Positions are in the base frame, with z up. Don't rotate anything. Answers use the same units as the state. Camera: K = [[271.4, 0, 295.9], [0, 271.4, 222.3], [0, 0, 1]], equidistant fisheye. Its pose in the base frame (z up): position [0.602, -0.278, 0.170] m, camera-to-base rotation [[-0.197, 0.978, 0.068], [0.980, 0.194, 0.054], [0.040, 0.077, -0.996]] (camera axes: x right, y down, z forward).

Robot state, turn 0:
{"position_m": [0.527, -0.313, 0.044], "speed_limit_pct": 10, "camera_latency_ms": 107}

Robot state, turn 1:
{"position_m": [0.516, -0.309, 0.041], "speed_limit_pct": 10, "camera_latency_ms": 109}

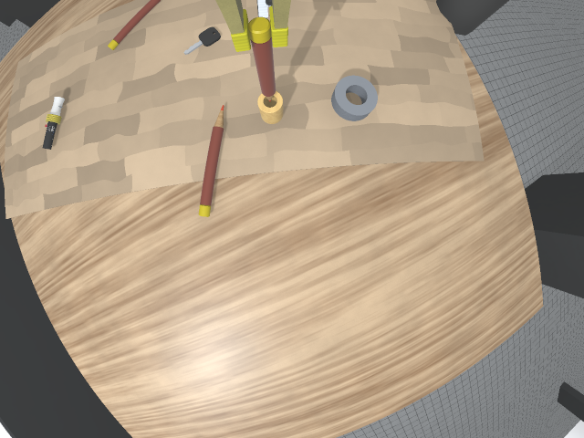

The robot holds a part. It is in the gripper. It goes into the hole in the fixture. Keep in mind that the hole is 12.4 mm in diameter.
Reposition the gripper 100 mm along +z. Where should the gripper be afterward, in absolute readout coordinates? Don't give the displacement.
[0.516, -0.309, 0.141]
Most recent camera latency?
109 ms
